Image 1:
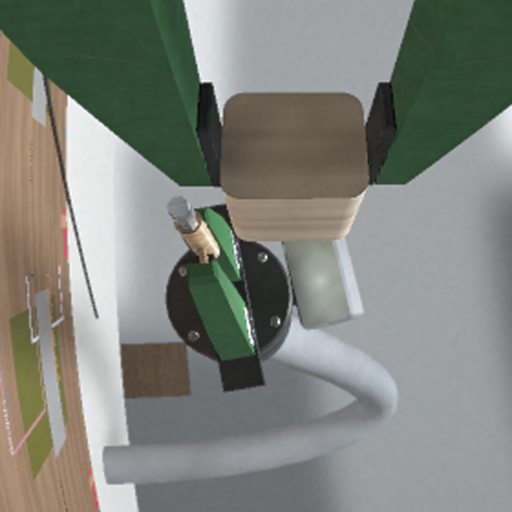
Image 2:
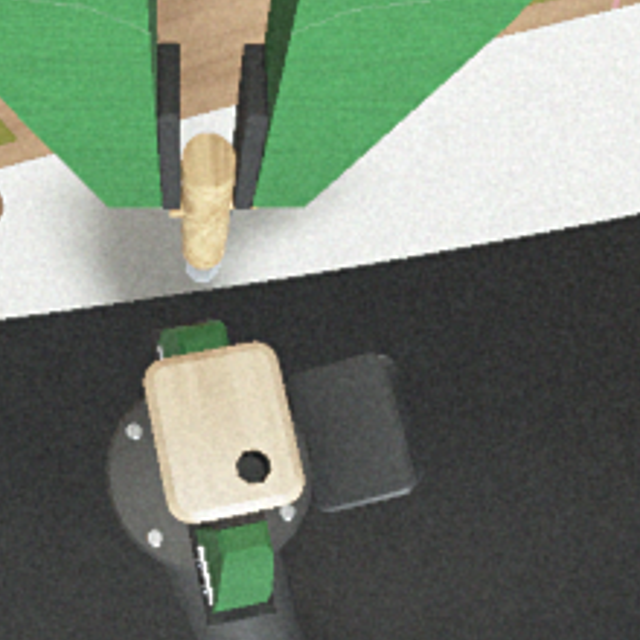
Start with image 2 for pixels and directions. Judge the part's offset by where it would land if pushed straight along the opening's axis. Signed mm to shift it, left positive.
-8.9 mm
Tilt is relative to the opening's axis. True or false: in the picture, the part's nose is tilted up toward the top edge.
True
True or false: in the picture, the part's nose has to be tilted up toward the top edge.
False
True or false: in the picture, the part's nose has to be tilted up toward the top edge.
False
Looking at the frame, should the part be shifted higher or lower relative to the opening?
Lower
